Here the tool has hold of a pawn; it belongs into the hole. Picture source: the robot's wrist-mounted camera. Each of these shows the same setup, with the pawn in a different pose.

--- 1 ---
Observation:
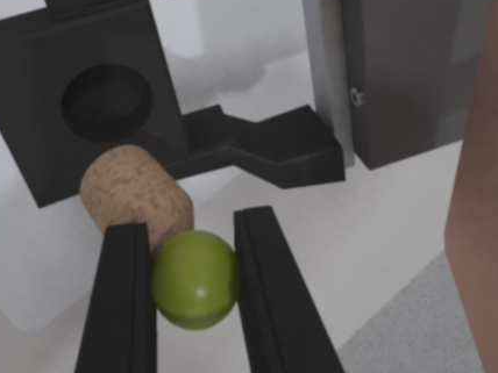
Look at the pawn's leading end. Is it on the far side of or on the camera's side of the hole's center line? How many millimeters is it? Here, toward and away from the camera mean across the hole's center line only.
Far side, 9.3 mm
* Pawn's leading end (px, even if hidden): (117, 179)

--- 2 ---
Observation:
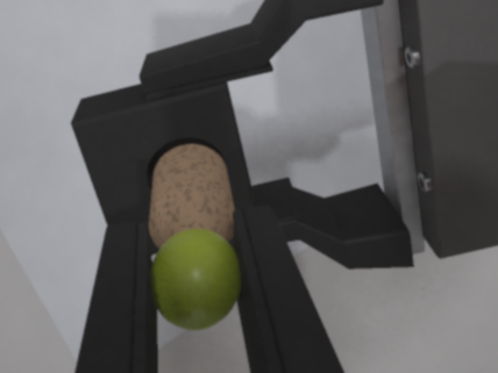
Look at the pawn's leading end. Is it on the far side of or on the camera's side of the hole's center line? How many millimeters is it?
Camera's side, 7.2 mm
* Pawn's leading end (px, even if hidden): (190, 176)

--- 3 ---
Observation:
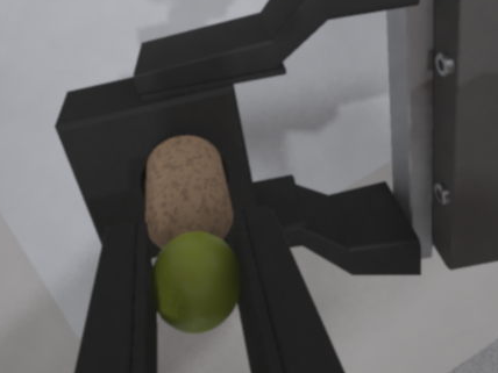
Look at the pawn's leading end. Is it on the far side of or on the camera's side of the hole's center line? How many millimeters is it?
Camera's side, 6.2 mm
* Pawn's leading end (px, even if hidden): (184, 165)
